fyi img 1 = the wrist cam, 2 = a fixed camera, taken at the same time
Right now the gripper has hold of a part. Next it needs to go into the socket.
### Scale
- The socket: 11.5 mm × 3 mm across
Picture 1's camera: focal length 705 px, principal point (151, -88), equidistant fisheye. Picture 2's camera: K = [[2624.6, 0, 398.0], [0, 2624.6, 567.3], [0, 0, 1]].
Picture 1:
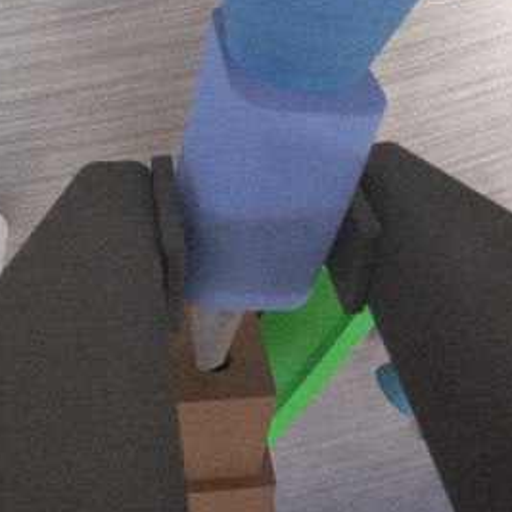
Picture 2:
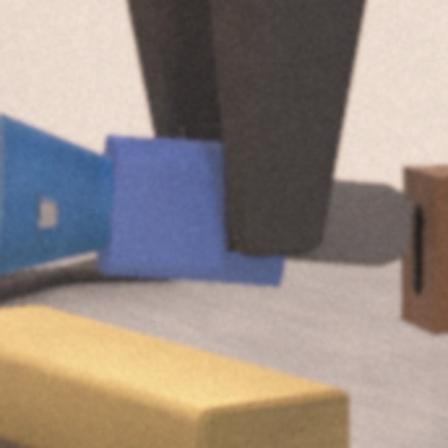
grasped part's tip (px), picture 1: (201, 344)
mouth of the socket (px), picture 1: (211, 334)
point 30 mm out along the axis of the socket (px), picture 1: (230, 130)
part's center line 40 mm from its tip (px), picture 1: (294, 55)
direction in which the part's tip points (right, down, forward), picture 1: [-0.15, 0.93, 0.32]
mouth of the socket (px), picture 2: (418, 250)
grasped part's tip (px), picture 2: (408, 227)
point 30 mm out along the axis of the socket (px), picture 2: (201, 260)
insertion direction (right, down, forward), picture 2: [0.93, -0.09, 0.35]
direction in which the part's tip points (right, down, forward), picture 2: [0.97, 0.04, 0.26]
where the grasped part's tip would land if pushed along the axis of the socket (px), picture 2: (423, 226)
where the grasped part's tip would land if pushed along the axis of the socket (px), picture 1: (200, 355)

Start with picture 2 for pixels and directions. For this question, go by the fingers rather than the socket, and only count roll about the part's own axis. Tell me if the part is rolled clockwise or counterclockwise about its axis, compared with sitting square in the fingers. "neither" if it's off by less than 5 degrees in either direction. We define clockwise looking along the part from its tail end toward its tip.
neither

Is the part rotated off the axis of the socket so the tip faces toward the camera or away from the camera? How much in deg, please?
toward, 7 degrees

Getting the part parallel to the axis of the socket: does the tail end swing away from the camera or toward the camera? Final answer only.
toward

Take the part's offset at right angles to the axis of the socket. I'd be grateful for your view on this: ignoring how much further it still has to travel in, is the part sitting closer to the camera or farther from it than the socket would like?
closer

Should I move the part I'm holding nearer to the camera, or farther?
I should move it farther.

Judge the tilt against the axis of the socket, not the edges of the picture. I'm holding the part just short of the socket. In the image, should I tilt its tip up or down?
Up

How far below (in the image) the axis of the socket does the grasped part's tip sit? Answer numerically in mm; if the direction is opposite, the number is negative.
-3.0

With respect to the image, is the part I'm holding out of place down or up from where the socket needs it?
up

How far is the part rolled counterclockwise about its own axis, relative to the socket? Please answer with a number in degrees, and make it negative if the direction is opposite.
0

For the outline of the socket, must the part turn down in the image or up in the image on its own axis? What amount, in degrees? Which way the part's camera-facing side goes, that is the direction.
0 degrees

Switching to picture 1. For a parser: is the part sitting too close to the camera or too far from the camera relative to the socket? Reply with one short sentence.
It is too close to the camera.

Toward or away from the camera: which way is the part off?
Toward the camera
